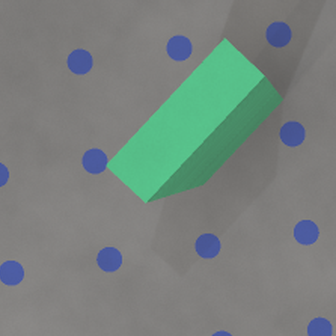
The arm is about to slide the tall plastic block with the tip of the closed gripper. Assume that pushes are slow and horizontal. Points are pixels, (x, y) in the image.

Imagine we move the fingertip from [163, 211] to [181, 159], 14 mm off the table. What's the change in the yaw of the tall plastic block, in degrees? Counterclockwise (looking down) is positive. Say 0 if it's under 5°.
-9
